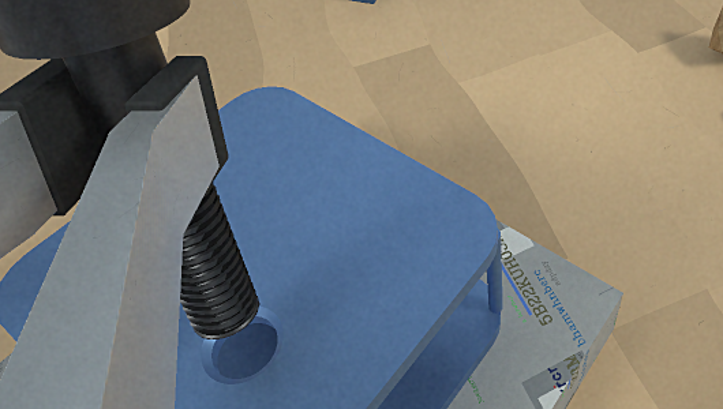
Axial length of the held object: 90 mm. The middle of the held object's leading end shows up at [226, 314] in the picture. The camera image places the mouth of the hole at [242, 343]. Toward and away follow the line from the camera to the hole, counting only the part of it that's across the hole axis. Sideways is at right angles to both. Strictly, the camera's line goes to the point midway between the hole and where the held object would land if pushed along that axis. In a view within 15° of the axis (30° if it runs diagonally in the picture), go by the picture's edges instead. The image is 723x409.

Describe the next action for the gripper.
Tilt the held object's tail end 8.7 deg left and 12.8 deg closer to the camera, pivoting on its lower end. Move the held object 1 mm left. Then slide it straight in.
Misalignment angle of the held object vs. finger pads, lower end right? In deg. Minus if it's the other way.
4.5
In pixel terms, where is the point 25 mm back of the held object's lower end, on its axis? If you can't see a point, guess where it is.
[193, 236]
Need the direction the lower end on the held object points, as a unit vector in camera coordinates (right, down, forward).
[0.08, 0.84, 0.53]
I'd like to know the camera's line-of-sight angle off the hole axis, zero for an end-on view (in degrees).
31.6
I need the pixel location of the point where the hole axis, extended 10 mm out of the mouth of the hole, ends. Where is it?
[229, 326]
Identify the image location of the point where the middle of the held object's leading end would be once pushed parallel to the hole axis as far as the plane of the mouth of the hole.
[246, 341]
